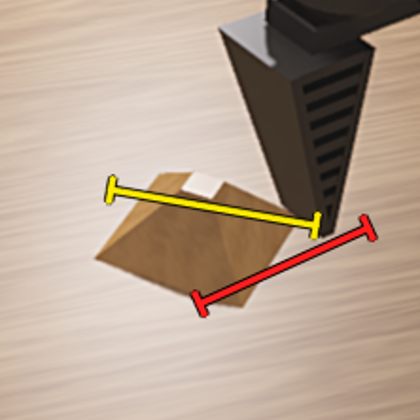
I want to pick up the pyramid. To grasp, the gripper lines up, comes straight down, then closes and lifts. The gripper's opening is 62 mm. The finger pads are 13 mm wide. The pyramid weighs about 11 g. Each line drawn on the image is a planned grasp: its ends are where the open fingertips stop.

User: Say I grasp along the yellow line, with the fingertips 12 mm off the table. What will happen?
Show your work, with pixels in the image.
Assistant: Open fingertips: [110, 189] and [315, 225]
Way in: clear.
The fingers overlap it by 8 mm from their tips.
They meet a corner or a slope.
That's too steep for friction to hold.
Answer: It slips out of the fingers as they lift.
